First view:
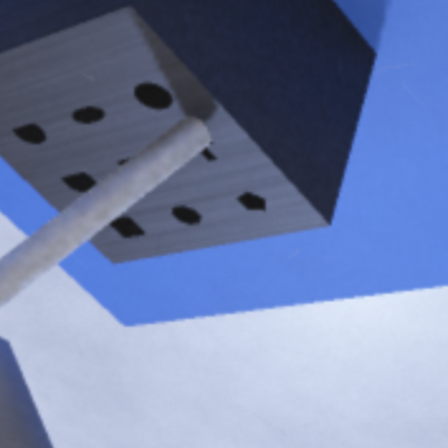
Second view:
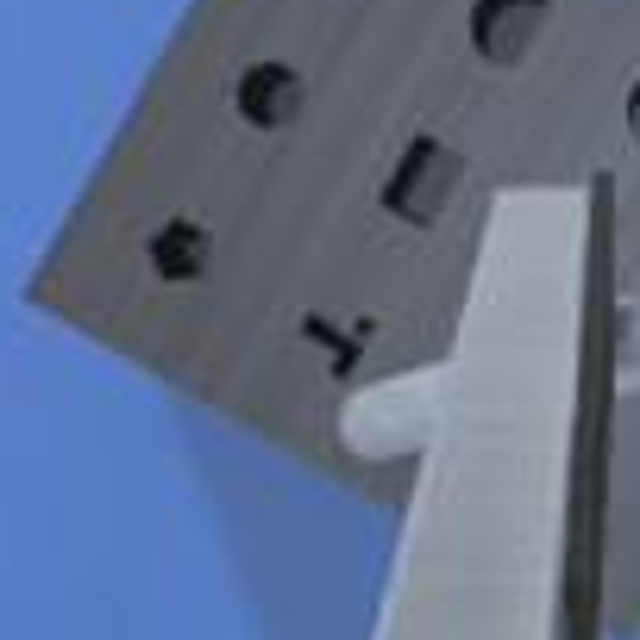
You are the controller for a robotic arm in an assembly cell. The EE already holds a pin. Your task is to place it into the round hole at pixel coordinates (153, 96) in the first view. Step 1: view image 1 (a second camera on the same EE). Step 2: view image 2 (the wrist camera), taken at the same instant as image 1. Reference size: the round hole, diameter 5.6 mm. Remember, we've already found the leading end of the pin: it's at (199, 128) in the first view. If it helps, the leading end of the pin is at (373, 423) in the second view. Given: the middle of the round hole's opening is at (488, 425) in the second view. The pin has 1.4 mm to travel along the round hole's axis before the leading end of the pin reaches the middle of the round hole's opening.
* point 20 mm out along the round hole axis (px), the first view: (108, 211)
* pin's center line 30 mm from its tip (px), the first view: (36, 255)
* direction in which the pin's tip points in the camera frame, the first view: [0.76, -0.54, 0.37]
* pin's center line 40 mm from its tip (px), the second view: (618, 349)
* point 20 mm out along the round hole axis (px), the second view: (459, 441)
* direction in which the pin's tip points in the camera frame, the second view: [-0.39, 0.22, 0.89]
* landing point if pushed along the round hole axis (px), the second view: (375, 422)
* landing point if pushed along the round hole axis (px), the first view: (202, 121)

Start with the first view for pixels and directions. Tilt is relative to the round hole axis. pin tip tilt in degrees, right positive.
28

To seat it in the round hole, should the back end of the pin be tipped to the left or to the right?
right

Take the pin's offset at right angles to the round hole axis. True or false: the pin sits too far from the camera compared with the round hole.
True

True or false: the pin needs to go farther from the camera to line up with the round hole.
False

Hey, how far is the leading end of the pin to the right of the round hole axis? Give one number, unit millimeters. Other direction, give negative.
7.4

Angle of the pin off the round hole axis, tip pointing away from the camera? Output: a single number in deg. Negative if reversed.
-4

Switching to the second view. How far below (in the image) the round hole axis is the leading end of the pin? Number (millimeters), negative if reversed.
-0.2
